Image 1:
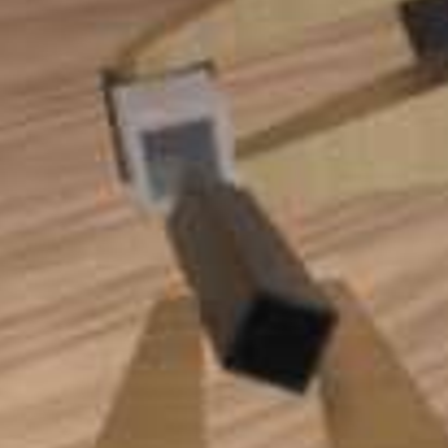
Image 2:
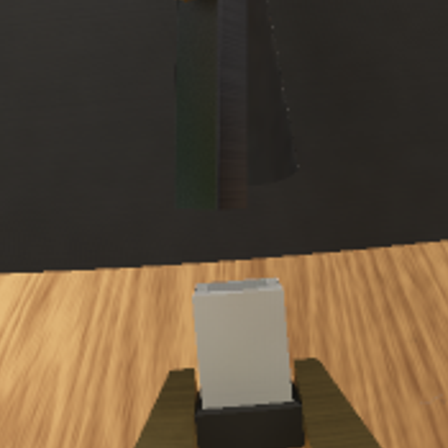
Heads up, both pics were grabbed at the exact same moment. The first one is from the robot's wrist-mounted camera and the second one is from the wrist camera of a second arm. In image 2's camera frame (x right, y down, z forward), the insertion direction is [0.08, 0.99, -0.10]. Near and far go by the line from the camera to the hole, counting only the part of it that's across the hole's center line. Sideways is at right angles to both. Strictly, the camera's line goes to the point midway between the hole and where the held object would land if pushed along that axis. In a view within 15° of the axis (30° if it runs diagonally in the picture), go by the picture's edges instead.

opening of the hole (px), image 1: (182, 159)
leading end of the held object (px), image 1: (207, 209)
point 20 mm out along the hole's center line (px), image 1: (199, 200)
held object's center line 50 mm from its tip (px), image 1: (271, 325)
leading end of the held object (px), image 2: (211, 208)
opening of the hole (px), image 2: (237, 285)
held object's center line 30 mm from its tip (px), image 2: (211, 46)
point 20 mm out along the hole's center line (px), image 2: (228, 178)
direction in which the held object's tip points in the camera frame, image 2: [0.00, 1.00, -0.09]
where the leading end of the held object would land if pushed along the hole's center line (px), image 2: (217, 287)
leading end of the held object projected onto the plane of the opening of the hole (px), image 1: (193, 179)

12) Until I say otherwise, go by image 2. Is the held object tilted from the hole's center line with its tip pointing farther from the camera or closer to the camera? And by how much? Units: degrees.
farther, 1°

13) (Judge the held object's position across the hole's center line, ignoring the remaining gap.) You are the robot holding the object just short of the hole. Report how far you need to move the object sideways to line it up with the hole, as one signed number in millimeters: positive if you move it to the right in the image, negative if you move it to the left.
+4 mm

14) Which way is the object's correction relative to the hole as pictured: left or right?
Right

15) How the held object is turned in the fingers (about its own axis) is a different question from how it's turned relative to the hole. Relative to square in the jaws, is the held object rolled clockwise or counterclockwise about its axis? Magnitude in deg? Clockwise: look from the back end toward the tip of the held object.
clockwise, 28°

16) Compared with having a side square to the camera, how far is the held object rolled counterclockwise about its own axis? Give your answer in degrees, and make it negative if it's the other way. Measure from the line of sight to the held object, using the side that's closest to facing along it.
-35

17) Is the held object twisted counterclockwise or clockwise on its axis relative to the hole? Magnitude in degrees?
clockwise, 33°

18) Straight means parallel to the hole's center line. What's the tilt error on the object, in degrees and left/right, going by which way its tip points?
5° left

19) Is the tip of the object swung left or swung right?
It's swung left.

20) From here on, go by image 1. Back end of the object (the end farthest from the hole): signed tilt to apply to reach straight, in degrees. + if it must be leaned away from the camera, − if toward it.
4°

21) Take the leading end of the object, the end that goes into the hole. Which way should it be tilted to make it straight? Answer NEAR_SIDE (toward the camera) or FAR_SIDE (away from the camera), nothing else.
NEAR_SIDE
